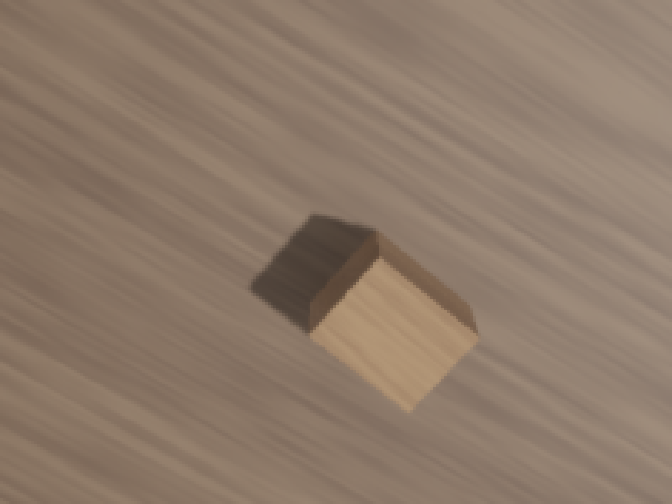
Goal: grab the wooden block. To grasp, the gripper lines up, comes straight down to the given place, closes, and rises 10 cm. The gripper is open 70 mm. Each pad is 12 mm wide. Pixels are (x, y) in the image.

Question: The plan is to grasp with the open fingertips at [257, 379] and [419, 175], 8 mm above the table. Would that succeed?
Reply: Yes
